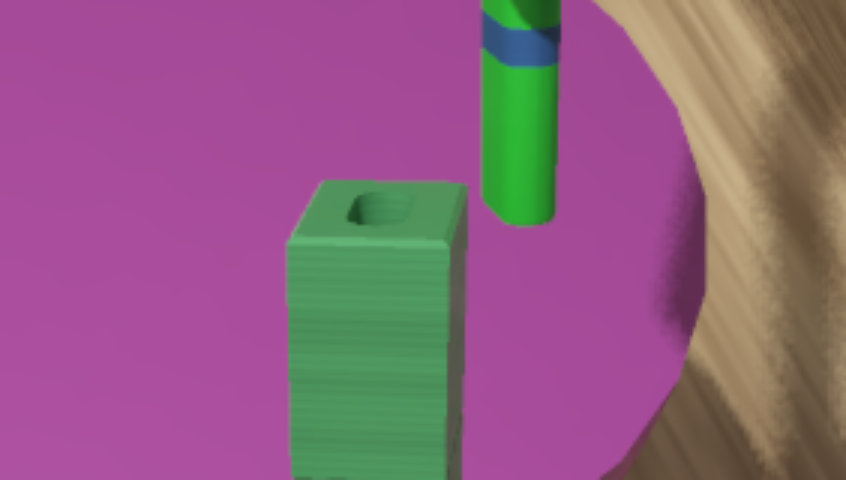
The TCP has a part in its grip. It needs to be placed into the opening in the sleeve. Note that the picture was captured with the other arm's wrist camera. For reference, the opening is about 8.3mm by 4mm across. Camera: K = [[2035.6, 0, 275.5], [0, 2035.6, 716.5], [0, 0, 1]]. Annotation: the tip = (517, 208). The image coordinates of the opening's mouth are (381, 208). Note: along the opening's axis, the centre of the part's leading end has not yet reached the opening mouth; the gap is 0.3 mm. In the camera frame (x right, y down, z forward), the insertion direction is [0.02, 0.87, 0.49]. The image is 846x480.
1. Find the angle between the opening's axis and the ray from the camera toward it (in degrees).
74.9°
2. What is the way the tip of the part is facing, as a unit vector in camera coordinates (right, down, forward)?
[0.05, 0.86, 0.51]
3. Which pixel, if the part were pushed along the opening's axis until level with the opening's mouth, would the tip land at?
(517, 212)
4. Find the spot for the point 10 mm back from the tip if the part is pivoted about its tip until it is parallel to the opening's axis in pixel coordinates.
(523, 45)
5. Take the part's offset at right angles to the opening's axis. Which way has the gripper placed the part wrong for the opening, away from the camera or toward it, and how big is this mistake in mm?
Toward the camera, 1.1 mm.
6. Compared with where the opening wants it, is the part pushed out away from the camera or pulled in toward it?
Pulled in
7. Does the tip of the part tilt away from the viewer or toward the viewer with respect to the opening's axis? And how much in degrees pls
Away, 2.1°
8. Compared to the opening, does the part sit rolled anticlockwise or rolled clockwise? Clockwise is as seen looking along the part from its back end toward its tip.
Anticlockwise
